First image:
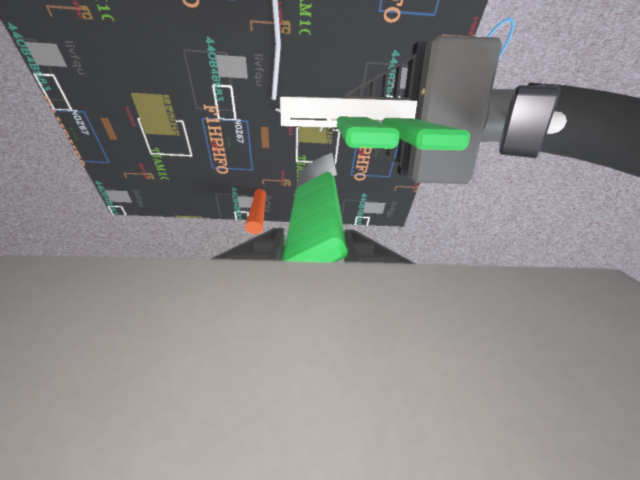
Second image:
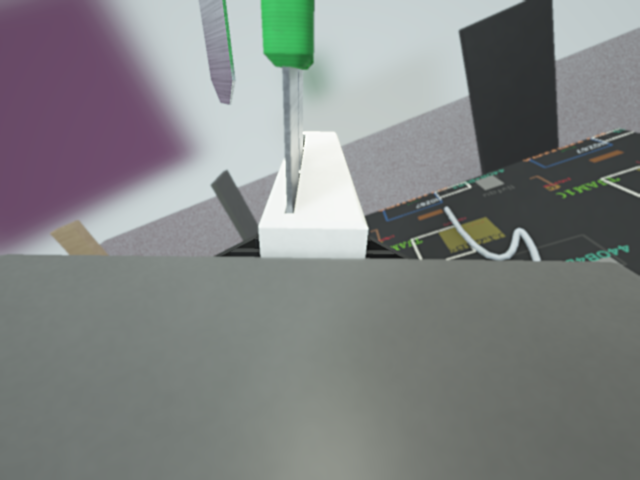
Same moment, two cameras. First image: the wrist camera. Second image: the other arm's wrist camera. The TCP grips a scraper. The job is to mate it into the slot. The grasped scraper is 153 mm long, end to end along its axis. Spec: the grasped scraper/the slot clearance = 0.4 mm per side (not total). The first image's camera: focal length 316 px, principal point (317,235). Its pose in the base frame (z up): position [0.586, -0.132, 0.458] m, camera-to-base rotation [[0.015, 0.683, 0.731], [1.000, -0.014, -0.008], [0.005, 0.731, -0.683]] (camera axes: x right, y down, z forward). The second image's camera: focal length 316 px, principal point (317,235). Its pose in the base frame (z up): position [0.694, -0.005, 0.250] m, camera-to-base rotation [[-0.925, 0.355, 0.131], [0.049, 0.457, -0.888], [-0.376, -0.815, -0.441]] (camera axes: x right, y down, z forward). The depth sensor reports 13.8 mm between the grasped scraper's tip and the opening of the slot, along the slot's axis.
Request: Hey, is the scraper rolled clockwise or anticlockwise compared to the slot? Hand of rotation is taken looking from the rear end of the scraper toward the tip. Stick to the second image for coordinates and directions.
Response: Anticlockwise
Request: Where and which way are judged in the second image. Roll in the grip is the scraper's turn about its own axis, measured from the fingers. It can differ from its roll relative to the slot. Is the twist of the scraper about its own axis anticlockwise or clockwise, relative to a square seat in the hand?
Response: Anticlockwise
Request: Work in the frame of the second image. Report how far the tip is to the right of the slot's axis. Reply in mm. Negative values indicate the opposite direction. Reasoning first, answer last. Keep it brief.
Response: Tip at (225,104), slot at (302,140)
Gap along the axis ≈ 13.8 mm
Pushed straight in, it lands at (229,141)
Its miss has a component of 73.5 px to the left
Scale that way ≈ 2.5 px/mm
Offset = 73.5 / 2.5 = 29.4 mm
So: -29.4
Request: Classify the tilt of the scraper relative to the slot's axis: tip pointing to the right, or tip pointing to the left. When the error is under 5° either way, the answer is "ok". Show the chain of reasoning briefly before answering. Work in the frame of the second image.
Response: Tip at (225,104)
20 mm back along its center line: (216,41)
If it were straight, that would be at (218,41)
The difference has a component of 2.1 px to the left
At about 2.99 px/mm, that's 2.1 / 2.99 = 0.7 mm
Its rear end leans asin(0.7 / 20) = 2° that way, so its tip points to the right
So: ok
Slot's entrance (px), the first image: (308,119)
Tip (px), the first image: (315,160)
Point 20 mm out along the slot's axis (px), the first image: (308,121)
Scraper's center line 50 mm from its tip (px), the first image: (315,178)
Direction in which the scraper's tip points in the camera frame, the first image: [0.00, -0.44, 0.90]
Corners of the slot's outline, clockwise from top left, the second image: (301,134), (306,134), (304,147), (298,147)
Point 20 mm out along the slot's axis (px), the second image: (302,86)
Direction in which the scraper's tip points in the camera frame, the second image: [0.02, 0.89, 0.46]
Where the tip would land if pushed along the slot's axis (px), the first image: (316,157)
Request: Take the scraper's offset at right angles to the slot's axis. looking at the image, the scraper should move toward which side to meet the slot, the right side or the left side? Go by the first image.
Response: the left side
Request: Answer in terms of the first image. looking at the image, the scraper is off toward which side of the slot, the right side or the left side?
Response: the right side
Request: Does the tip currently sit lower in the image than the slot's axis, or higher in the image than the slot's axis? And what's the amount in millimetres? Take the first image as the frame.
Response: Lower, 28.9 mm
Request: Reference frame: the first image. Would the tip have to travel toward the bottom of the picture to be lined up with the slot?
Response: No
